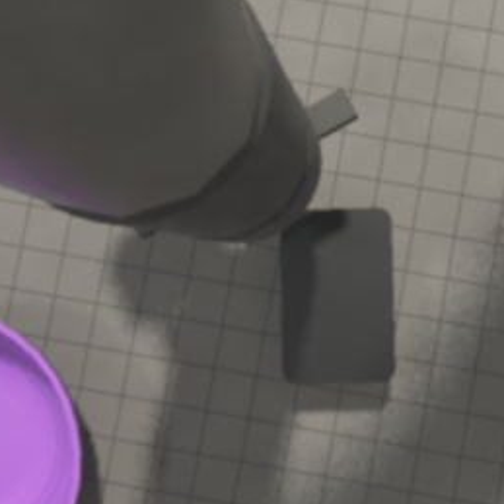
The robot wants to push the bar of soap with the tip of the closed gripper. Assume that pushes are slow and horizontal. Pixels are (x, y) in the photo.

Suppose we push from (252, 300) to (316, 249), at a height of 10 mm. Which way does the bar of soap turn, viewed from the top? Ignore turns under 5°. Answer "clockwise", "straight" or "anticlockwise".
clockwise

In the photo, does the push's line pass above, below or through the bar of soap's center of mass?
Above it

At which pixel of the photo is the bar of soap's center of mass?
(339, 294)
